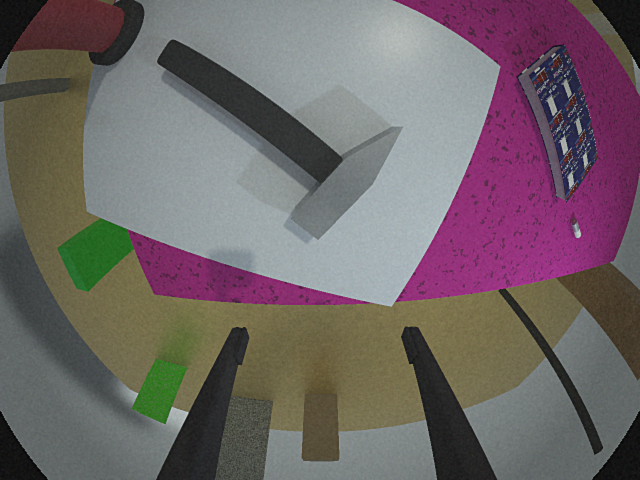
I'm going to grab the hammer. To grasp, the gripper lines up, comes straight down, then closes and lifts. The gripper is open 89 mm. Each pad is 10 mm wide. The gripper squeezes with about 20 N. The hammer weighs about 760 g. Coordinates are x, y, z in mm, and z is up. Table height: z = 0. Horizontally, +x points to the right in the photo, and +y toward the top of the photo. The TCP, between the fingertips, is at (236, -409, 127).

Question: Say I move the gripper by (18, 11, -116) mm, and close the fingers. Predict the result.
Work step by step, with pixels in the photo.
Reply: Open fingertips: (296, 228) and (387, 228)
Their height above the table: 11 mm
Way in: clear.
The fingers overlap it by 20 mm from their tips.
They meet a corner or a slope.
That's too steep for friction to hold.
Answer: It slips out as the fingers close.
